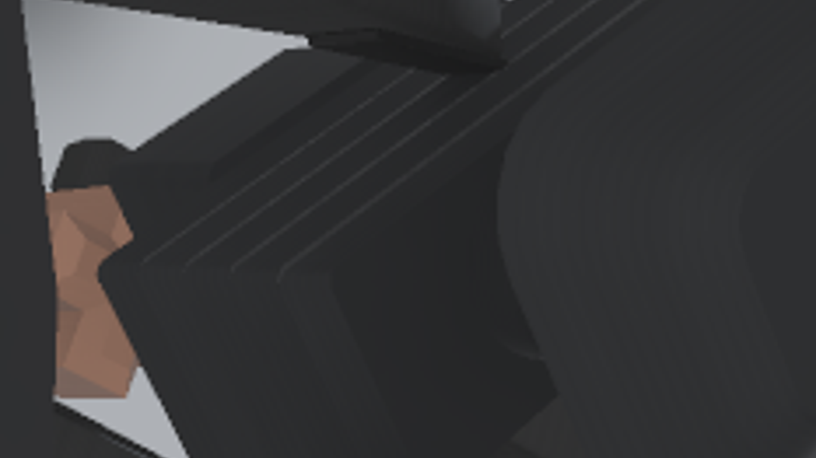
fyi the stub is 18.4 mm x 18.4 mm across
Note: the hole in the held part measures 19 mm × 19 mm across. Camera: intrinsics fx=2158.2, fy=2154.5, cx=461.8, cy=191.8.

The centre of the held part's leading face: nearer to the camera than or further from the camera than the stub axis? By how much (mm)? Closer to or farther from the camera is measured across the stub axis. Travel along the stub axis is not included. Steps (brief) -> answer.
Leading end at (254, 219), stub at (141, 289)
Gap along the axis ≈ 13.7 mm
Pushed straight on, it lands at (162, 227)
Its miss has a component of 25.1 px further from the camera
Scale that way ≈ 8.95 px/mm
Offset = 25.1 / 8.95 = 2.8 mm
So: 2.8 mm further
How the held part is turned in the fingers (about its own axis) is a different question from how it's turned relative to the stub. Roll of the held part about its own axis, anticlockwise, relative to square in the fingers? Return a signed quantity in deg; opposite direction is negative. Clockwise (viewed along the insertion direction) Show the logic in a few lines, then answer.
Across its leading end, its midline runs from (199, 104) to (307, 330)
Square in the fingers, that would run from (253, 88) to (255, 351)
So it's rolled about 29° anticlockwise
So: 29
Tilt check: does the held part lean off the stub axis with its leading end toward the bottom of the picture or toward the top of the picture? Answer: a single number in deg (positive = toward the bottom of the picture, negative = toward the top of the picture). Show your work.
Leading end at (254, 219)
50 mm back along its center line: (673, 230)
If it were straight, that would be at (691, 181)
The difference has a component of 47.6 px toward the bottom of the picture
At about 14.12 px/mm, that's 47.6 / 14.12 = 3.4 mm
Its back end leans asin(3.4 / 50) = 4° that way, so its leading end points toward the top of the picture
So: -4
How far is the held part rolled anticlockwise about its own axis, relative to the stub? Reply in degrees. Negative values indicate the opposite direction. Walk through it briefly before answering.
Across its leading end, its midline runs from (199, 104) to (307, 330)
Matched to the stub, that would run from (154, 161) to (347, 274)
So it's rolled about 34° clockwise
So: -34
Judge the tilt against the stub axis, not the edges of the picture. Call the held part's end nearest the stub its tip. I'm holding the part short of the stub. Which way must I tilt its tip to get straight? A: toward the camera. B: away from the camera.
A
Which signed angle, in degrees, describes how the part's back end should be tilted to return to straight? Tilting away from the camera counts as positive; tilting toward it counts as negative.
+2°
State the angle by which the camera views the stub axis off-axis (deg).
35
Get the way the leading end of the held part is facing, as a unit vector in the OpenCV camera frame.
[-0.66, -0.01, 0.75]
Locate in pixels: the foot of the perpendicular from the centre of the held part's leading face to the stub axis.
(233, 284)
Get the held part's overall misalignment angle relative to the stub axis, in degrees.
5
